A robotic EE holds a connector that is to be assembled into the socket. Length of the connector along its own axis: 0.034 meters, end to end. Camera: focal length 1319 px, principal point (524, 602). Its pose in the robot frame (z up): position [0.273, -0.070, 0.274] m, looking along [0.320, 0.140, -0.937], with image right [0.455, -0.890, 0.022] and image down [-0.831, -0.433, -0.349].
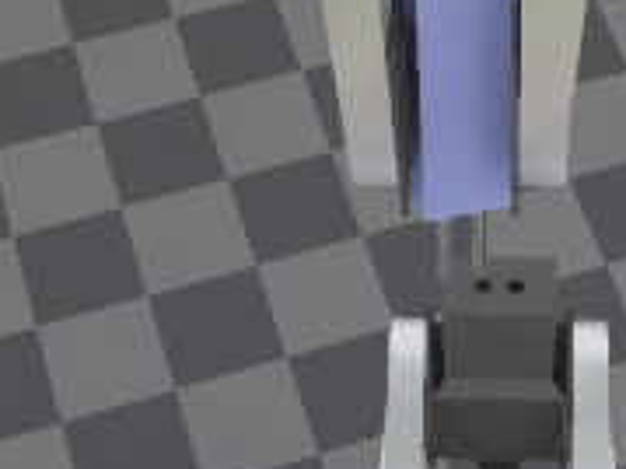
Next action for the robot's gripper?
Tilt the connector's rear end 2° closer to the camera, pivoting on its tip. Turn it 18° clockwise, as seen from its rear end. Shift the connector 3.8 mm right and 9.0 mm farther from the camera. Then push it straight in.
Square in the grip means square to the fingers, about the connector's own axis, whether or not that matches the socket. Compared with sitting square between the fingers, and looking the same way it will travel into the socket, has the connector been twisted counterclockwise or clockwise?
counterclockwise
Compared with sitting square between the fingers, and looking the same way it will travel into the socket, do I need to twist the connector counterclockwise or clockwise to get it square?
clockwise
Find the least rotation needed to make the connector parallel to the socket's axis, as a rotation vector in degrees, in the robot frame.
[0, -2, 0]
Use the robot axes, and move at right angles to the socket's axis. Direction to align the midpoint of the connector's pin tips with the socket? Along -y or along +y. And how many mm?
+y, 0.8 mm
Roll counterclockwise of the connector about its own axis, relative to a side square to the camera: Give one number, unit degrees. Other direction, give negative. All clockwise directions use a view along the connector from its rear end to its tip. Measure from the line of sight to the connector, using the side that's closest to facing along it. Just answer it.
17
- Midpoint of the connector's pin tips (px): (460, 276)
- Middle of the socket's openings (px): (499, 285)
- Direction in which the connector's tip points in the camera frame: [-0.03, 0.56, 0.83]
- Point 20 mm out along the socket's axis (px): (500, 126)
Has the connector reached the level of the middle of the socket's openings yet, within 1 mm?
No
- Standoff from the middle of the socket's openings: 10.0 mm
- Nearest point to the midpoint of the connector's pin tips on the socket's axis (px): (499, 211)
